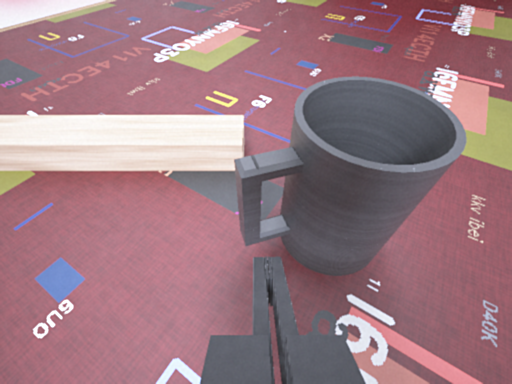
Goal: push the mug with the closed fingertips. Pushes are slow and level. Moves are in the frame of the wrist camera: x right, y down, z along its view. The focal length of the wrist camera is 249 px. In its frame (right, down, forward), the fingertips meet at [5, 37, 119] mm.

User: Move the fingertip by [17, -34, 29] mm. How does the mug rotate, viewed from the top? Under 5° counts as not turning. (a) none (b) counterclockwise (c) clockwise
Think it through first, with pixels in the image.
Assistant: The push goes from [267, 268] to [294, 196].
In the image, it goes mostly up.
The center of mass is at [332, 194].
The push's line passes left of the center of mass.
Pushing up, left of the center of mass, turns it clockwise.
Answer: c
